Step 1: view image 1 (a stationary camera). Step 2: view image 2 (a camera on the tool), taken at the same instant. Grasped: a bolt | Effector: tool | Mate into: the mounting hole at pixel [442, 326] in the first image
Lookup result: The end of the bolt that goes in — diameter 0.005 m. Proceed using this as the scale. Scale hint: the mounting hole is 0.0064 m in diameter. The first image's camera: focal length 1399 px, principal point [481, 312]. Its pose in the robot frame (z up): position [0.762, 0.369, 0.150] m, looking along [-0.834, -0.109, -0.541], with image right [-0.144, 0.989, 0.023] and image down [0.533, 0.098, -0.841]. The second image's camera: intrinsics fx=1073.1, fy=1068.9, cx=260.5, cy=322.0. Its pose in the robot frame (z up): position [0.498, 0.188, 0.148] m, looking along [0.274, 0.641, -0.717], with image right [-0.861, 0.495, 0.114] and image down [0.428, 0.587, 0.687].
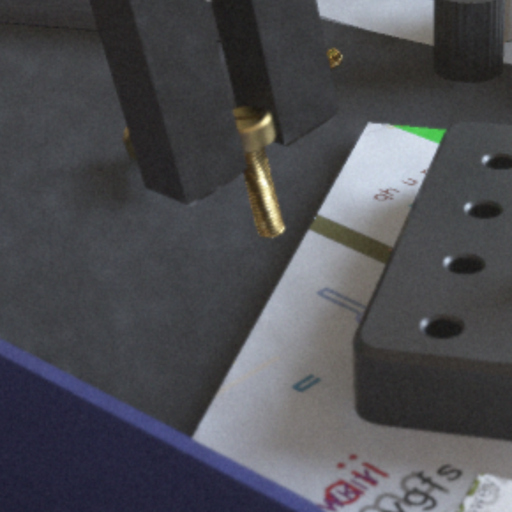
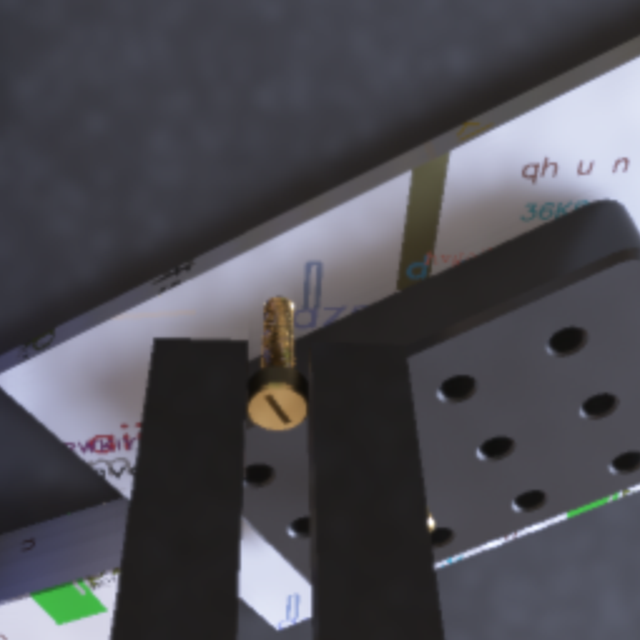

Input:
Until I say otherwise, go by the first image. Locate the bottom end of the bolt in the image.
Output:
[270, 231]

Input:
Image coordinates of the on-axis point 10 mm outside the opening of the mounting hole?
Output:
[443, 275]

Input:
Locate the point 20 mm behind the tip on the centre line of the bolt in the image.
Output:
[248, 137]

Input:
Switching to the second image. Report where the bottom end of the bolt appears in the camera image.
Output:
[278, 307]

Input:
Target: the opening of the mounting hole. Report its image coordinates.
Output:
[256, 476]

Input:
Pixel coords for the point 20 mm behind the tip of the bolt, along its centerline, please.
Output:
[277, 391]

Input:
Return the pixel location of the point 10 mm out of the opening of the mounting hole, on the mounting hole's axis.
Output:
[262, 518]

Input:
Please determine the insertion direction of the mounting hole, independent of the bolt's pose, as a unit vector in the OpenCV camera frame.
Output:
[-0.11, -0.69, 0.72]

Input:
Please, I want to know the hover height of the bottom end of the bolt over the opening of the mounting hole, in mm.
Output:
0 mm

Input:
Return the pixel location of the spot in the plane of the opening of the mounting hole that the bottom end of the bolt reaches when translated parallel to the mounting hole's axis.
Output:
[278, 305]

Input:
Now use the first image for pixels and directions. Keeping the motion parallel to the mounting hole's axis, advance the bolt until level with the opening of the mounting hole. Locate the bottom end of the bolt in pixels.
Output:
[271, 233]

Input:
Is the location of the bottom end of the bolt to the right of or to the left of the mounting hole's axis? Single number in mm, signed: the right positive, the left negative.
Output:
-30

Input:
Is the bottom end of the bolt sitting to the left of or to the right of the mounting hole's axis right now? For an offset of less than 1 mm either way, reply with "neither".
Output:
Left

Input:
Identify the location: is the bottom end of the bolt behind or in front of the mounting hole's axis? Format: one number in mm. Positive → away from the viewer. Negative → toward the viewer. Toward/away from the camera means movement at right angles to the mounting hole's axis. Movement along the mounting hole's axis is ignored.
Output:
33

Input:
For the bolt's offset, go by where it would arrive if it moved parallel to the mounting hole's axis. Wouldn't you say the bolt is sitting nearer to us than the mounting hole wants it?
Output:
No

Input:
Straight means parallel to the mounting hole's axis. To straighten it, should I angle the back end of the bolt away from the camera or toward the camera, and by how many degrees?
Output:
Away from the camera, 2.6 degrees

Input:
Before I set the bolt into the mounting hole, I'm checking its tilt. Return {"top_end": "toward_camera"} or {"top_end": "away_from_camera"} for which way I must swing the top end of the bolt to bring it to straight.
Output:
{"top_end": "away_from_camera"}

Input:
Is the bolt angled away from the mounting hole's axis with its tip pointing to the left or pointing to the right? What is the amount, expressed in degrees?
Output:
Right, 8.2°

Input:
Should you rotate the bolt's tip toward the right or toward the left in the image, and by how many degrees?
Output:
Toward the left, 8.2°
